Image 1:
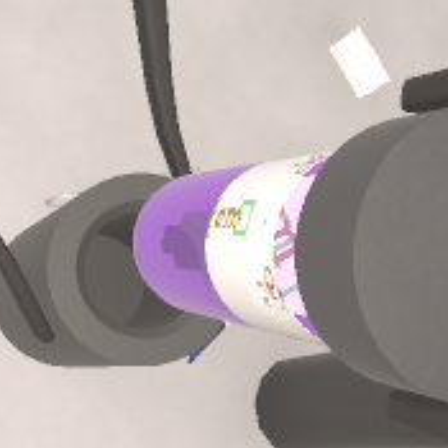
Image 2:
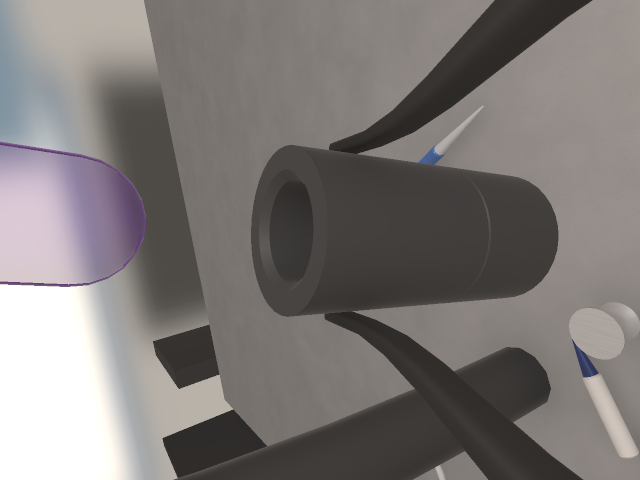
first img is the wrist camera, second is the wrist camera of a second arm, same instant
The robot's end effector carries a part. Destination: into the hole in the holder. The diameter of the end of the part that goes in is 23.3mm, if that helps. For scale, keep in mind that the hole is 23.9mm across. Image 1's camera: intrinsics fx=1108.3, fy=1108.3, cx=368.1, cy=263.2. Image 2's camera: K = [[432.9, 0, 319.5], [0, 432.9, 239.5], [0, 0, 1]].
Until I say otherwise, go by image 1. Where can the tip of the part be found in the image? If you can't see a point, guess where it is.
[185, 242]
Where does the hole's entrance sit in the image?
[146, 269]
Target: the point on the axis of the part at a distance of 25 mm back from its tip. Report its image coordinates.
[230, 244]
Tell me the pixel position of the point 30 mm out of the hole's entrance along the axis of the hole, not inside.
[192, 255]
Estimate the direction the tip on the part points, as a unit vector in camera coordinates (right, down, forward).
[-0.42, -0.03, 0.91]
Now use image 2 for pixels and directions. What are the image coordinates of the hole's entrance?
[282, 230]
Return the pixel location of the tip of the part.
[144, 227]
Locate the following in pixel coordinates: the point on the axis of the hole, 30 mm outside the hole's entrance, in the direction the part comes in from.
[142, 227]
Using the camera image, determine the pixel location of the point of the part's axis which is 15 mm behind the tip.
[51, 218]
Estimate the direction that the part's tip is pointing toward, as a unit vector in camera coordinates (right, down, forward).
[0.90, 0.09, 0.43]
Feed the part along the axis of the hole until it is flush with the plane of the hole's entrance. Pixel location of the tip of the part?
[287, 231]
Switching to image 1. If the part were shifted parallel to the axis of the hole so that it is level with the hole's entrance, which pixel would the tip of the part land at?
[140, 257]
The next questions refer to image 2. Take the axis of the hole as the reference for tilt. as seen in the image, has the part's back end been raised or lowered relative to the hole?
it's been raised.
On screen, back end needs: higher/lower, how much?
Lower, 4°
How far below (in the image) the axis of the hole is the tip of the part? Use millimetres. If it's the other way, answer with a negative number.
0.0
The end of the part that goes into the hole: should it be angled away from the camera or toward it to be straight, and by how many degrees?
Away from the camera, 5°
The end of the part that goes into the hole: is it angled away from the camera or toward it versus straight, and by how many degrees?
Toward the camera, 5°
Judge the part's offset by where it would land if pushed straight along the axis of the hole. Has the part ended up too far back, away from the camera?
No
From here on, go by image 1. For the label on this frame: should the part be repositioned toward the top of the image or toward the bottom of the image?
Bottom
